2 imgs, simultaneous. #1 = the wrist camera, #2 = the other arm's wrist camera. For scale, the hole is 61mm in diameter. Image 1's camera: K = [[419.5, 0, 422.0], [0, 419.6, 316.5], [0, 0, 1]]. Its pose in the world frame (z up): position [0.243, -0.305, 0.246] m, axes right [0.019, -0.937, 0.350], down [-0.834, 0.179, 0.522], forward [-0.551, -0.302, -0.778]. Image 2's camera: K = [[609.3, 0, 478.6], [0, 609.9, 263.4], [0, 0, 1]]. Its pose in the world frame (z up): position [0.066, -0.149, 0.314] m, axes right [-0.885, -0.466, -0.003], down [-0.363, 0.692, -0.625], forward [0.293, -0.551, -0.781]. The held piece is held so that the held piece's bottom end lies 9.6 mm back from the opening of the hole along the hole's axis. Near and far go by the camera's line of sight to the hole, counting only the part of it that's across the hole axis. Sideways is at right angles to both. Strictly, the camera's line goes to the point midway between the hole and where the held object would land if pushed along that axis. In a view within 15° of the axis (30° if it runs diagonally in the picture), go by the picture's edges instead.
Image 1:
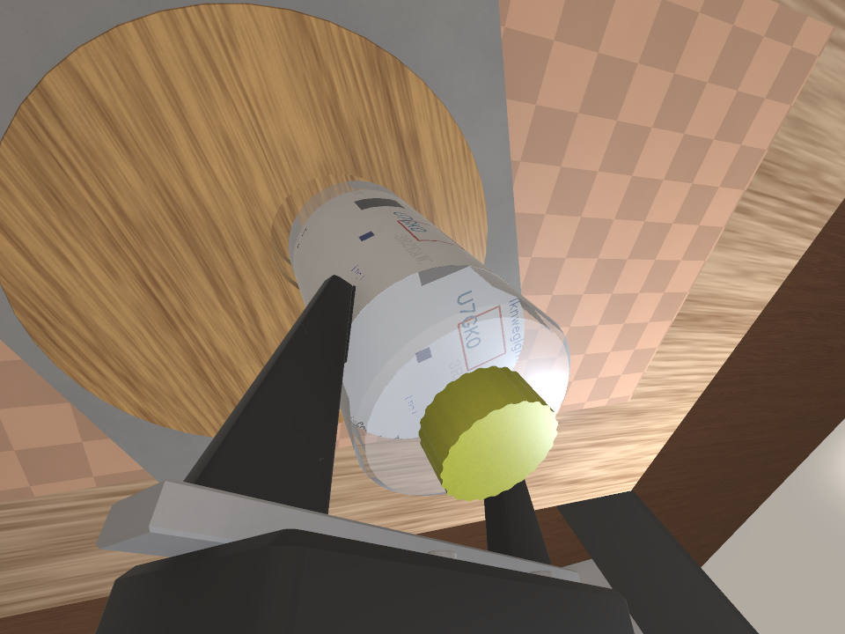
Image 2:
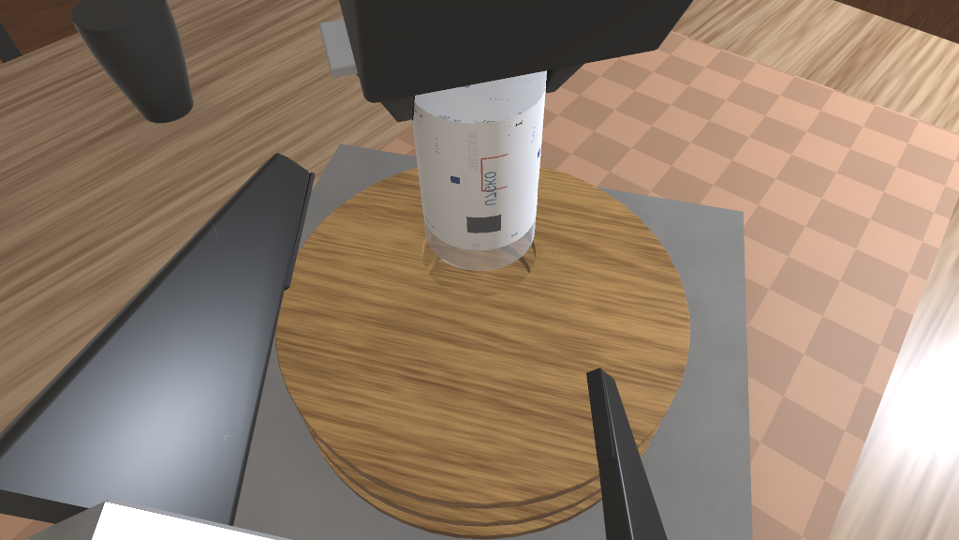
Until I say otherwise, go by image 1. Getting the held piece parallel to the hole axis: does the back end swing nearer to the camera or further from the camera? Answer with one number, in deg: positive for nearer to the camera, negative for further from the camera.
-1
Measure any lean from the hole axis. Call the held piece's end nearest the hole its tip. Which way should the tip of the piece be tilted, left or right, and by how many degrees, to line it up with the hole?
Right, 2 degrees
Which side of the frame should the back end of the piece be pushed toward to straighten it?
Left
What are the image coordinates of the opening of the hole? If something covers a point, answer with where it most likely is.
(340, 241)
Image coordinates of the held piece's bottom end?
(354, 245)
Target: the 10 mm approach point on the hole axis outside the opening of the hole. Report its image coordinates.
(344, 250)
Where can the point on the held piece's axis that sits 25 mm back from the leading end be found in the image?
(370, 267)
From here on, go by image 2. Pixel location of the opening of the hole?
(478, 250)
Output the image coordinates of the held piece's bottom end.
(480, 231)
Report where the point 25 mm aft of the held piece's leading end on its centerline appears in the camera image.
(479, 196)
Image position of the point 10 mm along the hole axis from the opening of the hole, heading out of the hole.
(478, 238)
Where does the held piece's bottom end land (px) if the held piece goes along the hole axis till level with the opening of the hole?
(480, 243)
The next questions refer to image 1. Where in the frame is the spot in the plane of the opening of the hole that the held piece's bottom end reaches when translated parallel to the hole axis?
(350, 237)
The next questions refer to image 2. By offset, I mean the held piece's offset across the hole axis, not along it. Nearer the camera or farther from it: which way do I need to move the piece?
Nearer the camera.
